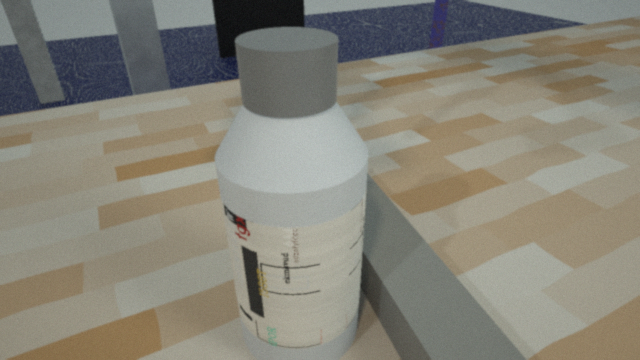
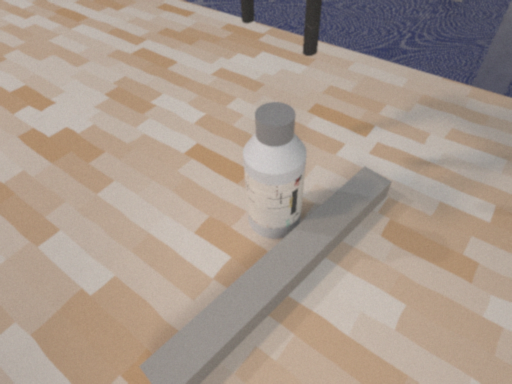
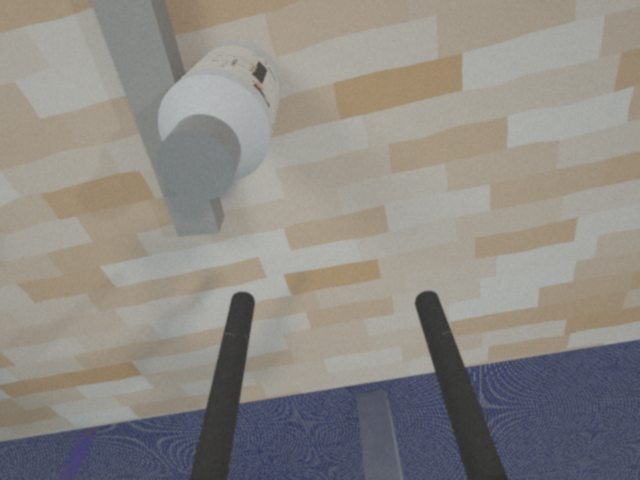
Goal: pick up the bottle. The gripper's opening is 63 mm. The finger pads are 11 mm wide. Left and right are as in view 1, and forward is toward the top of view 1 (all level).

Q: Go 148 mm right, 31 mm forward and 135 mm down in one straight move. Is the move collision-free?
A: No.
